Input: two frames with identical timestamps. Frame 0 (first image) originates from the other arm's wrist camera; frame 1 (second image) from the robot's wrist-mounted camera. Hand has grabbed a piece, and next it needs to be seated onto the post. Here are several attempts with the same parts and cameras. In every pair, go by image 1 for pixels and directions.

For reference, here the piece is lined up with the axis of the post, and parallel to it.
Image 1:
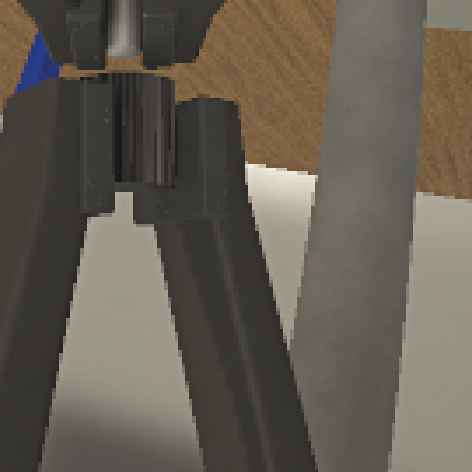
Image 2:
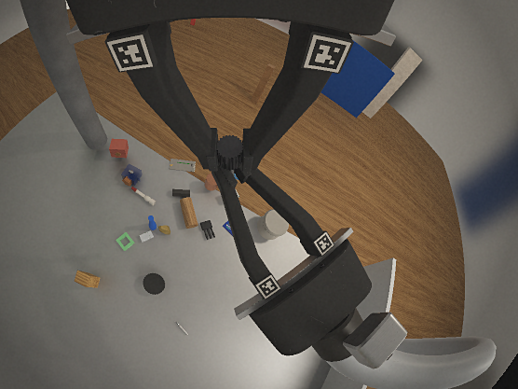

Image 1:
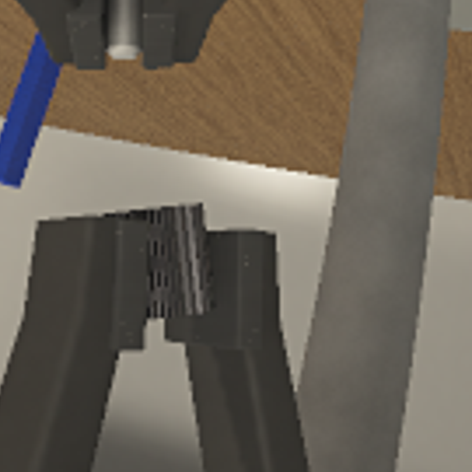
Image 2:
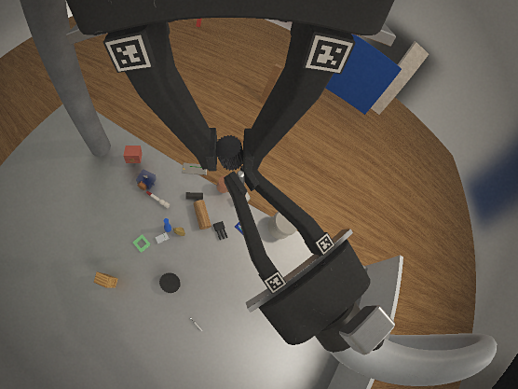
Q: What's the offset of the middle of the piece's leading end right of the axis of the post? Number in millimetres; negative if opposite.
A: 5.3
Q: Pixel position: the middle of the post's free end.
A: [123, 57]
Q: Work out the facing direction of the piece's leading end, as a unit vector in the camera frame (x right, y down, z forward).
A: [-0.11, -0.97, 0.20]

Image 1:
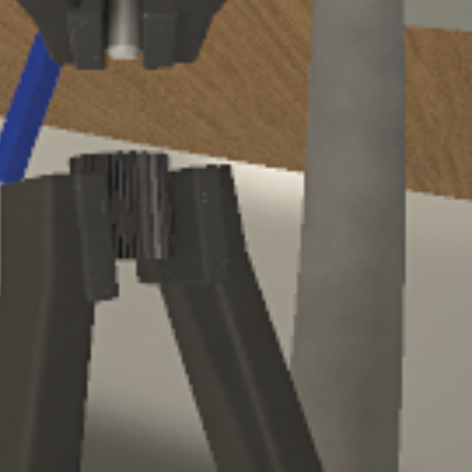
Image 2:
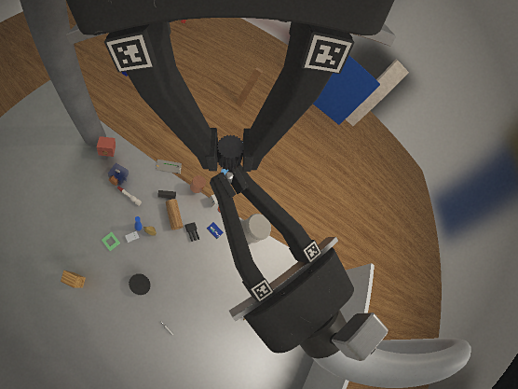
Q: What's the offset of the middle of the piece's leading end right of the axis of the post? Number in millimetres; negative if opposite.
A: -1.1
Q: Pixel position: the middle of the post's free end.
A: [123, 57]
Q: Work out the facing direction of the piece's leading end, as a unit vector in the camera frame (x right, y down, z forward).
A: [-0.05, -0.97, 0.23]

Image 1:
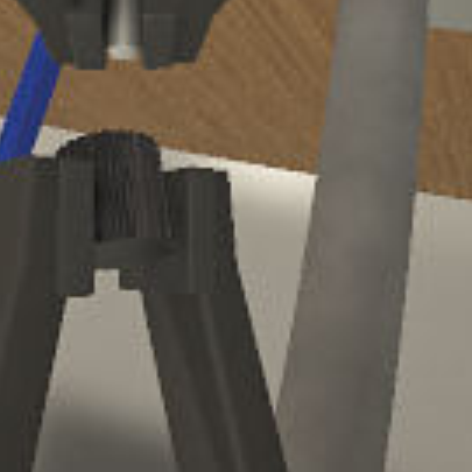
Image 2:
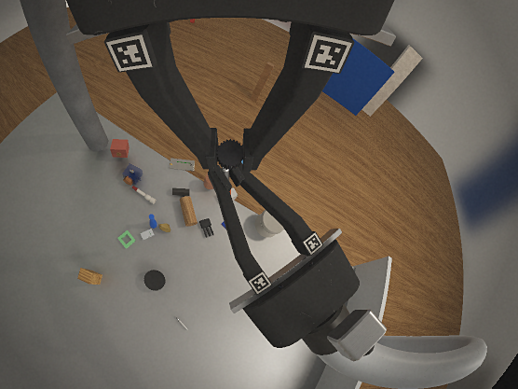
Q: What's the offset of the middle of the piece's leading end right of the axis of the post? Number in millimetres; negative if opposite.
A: -3.4
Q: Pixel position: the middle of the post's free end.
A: [123, 57]
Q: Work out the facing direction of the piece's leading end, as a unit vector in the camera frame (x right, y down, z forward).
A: [-0.13, -0.86, 0.49]

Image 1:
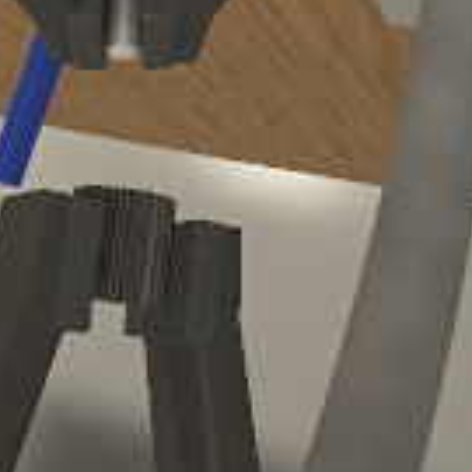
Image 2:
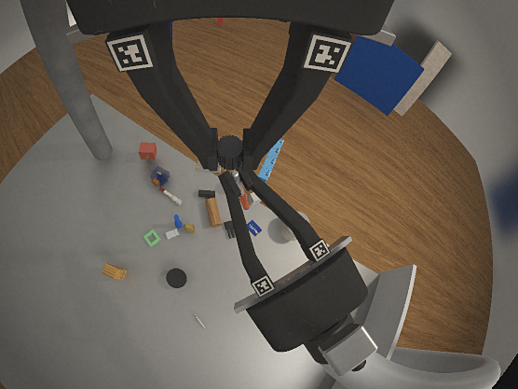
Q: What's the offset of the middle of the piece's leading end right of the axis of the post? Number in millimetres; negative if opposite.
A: 0.0
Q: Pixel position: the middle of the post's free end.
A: [123, 57]
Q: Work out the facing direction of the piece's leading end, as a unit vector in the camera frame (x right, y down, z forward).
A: [0.11, -0.94, 0.32]
